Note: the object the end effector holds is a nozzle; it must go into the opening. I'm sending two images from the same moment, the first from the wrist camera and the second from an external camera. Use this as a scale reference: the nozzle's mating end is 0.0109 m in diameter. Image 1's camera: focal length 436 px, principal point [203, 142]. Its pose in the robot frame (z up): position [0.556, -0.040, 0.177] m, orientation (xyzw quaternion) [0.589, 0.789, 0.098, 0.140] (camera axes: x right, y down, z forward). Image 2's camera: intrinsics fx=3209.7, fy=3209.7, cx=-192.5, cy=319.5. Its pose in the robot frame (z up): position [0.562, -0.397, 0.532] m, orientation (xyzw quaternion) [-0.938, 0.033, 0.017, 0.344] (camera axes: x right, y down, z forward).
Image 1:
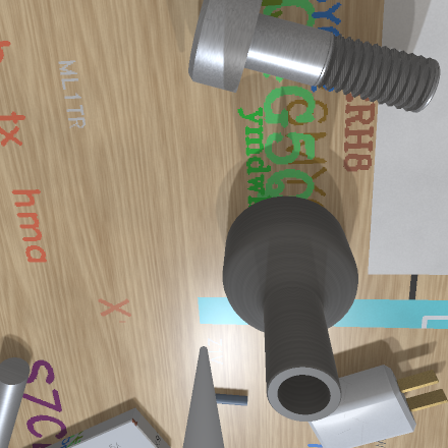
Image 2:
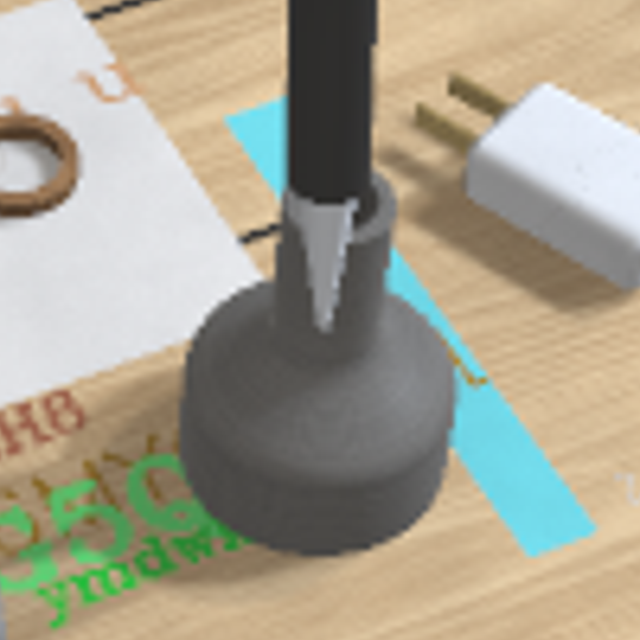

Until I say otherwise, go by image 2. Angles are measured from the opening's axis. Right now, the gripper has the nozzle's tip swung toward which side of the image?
Right
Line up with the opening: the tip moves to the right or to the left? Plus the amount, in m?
Right, 0.0003 m
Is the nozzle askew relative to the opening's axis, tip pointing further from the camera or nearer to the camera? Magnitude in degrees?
Nearer, 5 degrees
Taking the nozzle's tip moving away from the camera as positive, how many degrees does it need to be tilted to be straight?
5°
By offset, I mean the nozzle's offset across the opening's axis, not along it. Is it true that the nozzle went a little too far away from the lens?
No
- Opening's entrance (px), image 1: [303, 395]
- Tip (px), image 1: [203, 349]
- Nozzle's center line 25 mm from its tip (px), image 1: [203, 433]
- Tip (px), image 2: [323, 325]
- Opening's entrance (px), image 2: [339, 200]
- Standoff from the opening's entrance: 0.0027 m
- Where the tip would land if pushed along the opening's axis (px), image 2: [322, 335]
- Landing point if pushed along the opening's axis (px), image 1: [204, 342]
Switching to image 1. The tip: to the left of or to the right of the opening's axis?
Left
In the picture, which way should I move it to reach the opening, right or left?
right
